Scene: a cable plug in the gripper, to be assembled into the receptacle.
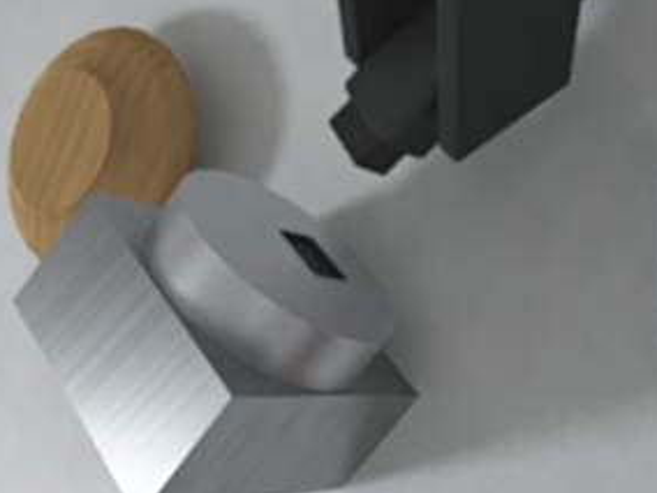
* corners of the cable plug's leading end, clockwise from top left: (325, 120), (356, 132), (386, 178), (355, 167)

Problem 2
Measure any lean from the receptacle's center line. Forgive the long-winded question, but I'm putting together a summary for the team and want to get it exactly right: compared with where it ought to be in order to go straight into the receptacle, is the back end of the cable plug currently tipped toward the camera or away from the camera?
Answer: Toward

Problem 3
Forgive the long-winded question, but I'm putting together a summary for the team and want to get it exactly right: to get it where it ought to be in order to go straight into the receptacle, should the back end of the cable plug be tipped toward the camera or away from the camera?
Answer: Away
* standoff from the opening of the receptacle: 17.9 mm
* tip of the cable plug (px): (355, 149)
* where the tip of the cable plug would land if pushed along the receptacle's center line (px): (288, 236)
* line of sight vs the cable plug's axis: 71.3 degrees

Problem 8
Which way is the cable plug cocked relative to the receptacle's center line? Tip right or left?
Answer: left

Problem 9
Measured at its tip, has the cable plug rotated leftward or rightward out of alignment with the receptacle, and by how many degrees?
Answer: Leftward, 6.4°
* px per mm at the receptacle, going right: 6.3

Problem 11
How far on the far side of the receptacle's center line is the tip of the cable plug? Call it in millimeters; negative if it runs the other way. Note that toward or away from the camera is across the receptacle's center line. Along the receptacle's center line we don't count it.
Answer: +0.2
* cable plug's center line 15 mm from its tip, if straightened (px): (414, 74)

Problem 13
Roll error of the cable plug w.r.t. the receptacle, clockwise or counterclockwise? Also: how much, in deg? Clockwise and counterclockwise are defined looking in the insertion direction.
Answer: clockwise, 2.6 degrees
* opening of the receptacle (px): (313, 255)
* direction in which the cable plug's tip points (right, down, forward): [-0.69, 0.68, 0.25]

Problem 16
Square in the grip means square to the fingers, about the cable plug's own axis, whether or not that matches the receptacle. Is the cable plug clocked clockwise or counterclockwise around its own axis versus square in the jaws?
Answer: clockwise
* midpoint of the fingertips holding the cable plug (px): (456, 72)
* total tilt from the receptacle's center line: 7.9 degrees
